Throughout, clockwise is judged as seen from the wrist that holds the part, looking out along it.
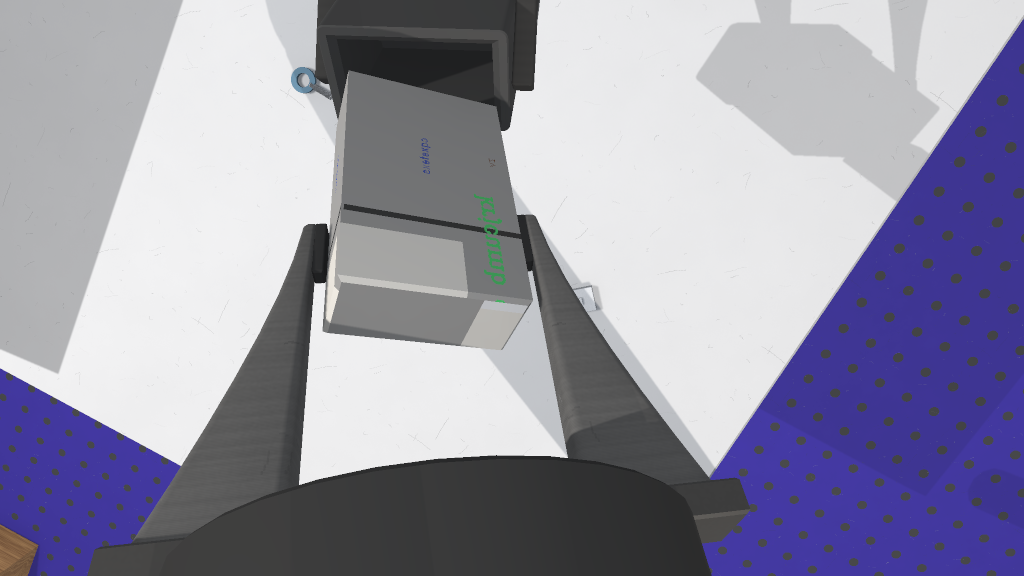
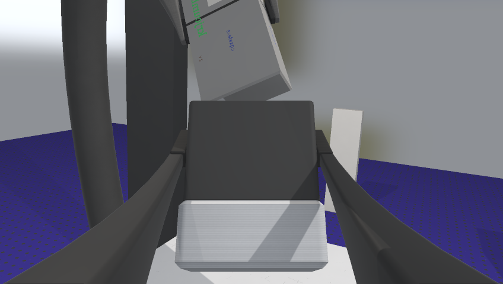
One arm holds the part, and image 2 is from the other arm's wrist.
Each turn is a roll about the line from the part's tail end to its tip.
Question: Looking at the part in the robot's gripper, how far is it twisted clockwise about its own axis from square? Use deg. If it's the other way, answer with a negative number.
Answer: 17.1
